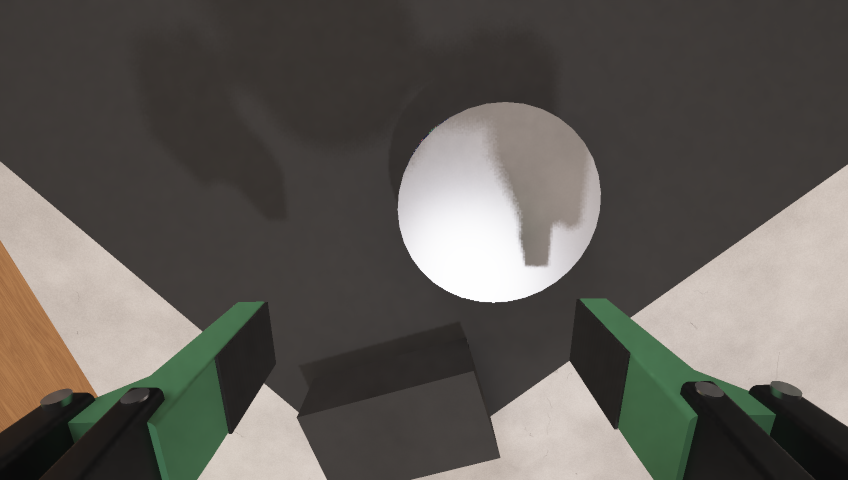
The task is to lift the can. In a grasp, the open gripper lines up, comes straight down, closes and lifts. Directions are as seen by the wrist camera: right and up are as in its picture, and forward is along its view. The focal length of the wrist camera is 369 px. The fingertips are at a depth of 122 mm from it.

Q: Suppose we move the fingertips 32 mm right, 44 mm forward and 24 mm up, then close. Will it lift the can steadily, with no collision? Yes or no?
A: Yes
